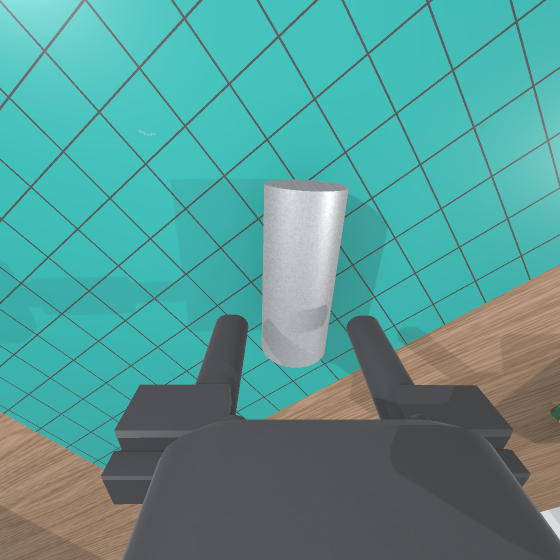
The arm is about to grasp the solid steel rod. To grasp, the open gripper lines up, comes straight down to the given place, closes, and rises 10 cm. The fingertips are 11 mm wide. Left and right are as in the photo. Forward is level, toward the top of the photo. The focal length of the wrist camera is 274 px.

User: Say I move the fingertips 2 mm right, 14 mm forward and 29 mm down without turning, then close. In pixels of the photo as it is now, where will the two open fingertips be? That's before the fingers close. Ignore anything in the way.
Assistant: (256, 265) and (337, 266)

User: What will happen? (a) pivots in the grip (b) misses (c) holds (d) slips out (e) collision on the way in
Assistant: c

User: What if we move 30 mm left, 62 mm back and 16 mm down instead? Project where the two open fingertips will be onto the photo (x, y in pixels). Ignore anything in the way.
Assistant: (203, 398) and (274, 398)

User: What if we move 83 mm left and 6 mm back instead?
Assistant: (50, 338) and (147, 339)
